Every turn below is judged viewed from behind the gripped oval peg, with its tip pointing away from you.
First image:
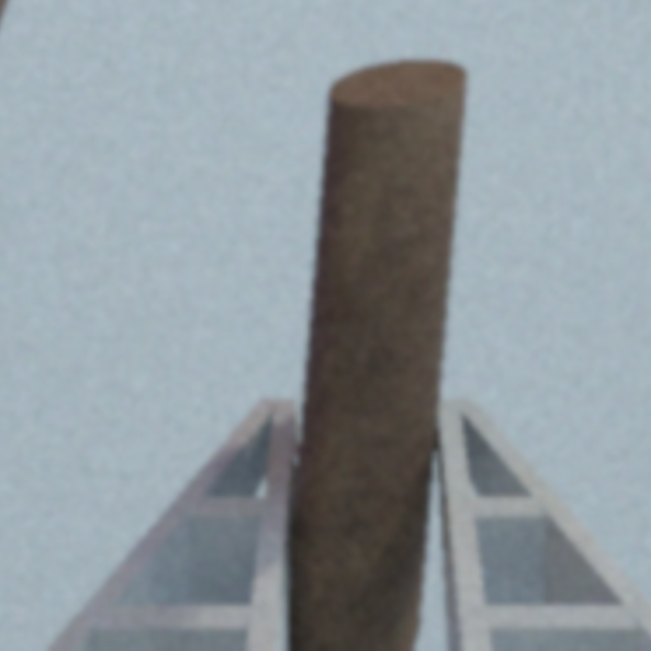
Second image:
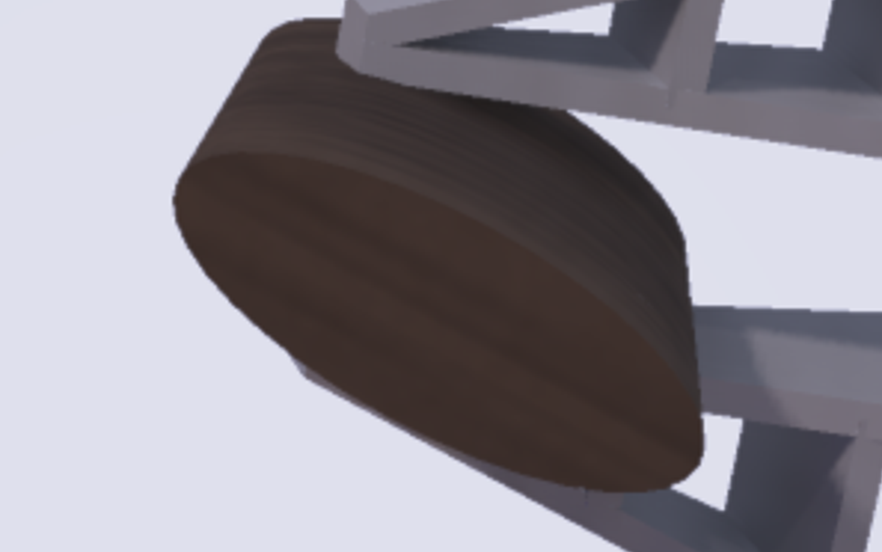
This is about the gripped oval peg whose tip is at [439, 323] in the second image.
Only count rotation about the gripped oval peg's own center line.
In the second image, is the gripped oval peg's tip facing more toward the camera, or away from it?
Toward

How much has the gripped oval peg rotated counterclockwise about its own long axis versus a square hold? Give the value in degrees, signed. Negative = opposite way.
18

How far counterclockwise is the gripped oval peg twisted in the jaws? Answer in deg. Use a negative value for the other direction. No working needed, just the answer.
18
